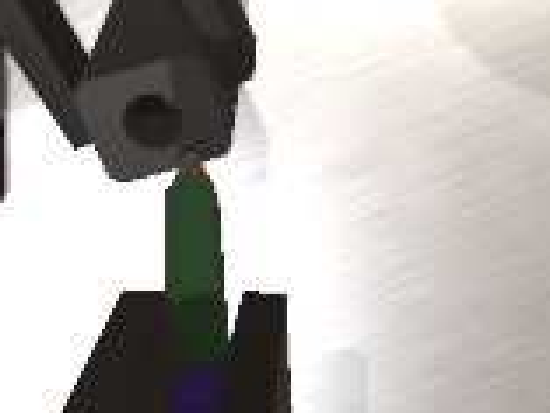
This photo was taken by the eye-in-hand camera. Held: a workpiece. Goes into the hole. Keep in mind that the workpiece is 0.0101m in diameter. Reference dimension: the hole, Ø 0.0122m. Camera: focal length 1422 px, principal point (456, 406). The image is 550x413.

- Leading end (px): (190, 146)
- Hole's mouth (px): (153, 121)
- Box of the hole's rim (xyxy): [122, 93, 183, 149]
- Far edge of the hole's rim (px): (147, 148)
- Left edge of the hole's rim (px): (123, 113)
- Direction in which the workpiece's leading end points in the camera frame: [-0.17, -0.55, 0.82]
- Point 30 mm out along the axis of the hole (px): (136, 182)
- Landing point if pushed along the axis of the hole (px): (195, 123)
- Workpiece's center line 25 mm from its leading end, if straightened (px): (179, 200)
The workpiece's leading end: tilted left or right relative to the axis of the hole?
Left
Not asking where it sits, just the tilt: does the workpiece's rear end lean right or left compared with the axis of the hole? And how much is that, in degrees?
5° right
